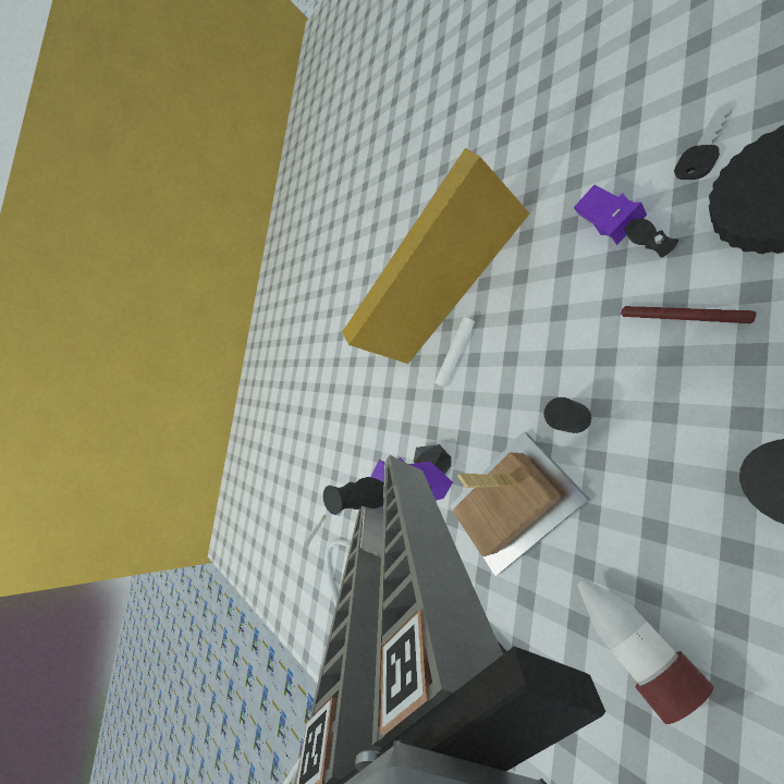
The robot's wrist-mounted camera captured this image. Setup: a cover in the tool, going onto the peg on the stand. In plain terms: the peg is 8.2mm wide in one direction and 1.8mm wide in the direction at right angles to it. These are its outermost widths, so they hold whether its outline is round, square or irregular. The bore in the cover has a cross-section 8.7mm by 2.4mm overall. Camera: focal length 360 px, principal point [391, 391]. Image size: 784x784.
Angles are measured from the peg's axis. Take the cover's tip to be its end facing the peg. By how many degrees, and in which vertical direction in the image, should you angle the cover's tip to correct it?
6° down
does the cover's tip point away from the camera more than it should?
yes
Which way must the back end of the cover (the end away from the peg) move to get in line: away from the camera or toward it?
Away from the camera
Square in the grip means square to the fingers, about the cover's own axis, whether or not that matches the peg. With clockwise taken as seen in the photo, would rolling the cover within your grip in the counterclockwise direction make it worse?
Yes
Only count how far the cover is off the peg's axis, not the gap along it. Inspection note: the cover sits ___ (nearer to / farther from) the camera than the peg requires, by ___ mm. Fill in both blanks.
Farther from, 3 mm
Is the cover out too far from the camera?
Yes
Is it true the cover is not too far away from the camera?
No
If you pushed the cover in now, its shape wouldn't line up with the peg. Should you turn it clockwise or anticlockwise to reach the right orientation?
Turn it clockwise.
